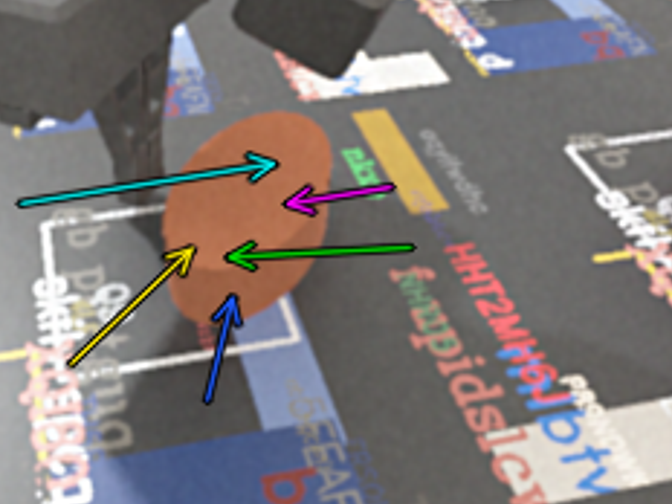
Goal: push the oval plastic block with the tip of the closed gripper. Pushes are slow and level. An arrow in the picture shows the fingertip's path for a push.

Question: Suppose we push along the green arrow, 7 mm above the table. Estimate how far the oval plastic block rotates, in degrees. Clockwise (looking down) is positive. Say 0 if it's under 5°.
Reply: 31
